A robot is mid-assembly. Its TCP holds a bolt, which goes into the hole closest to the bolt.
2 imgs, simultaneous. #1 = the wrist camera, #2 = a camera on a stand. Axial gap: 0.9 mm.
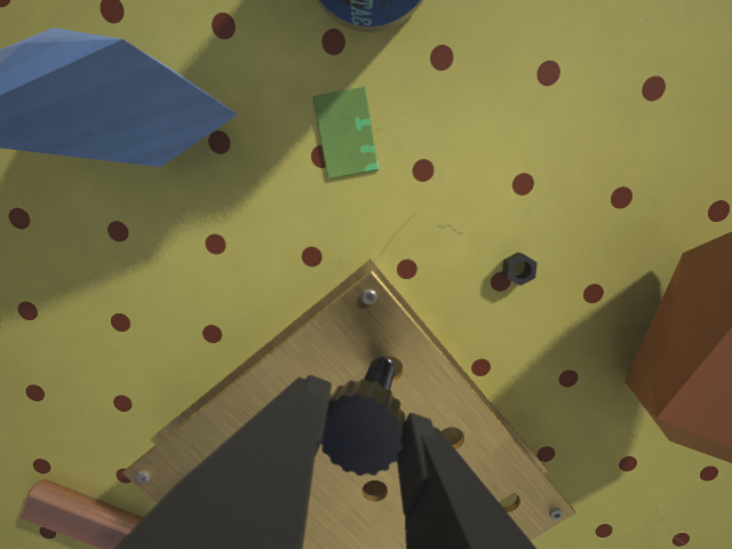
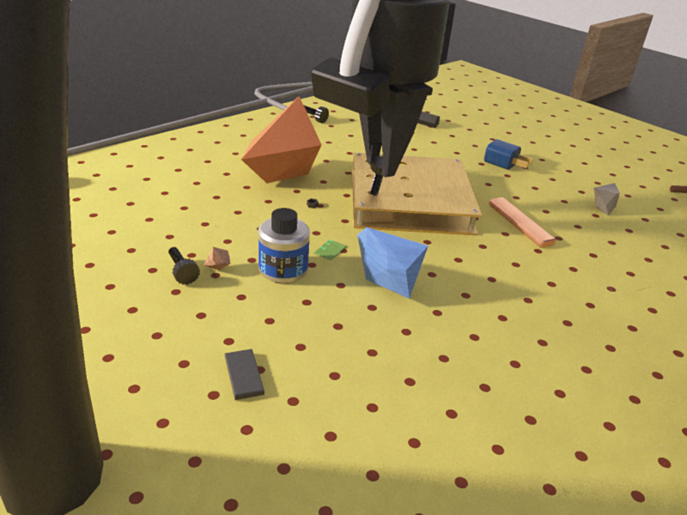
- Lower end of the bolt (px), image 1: (382, 368)
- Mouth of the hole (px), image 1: (389, 369)
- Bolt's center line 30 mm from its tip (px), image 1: (362, 424)
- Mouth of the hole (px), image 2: (372, 192)
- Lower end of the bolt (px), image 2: (373, 193)
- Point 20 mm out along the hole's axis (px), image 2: (374, 173)
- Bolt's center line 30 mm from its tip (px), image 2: (381, 166)
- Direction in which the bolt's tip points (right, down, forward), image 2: [-0.19, 0.69, 0.70]
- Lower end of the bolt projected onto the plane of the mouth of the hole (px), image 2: (373, 194)
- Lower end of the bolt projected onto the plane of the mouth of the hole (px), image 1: (382, 367)

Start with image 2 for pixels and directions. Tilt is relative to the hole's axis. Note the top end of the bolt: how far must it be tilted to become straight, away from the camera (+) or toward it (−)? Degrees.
9.7°

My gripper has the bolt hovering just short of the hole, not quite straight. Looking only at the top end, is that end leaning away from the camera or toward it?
Toward the camera.

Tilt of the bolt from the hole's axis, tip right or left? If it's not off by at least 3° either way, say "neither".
Left

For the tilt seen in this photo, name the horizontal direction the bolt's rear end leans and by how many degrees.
Right, 7.8°

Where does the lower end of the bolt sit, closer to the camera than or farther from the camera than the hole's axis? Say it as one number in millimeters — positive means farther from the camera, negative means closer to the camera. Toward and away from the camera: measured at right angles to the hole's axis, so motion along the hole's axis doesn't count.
-1.8

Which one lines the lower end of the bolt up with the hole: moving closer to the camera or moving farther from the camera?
Farther
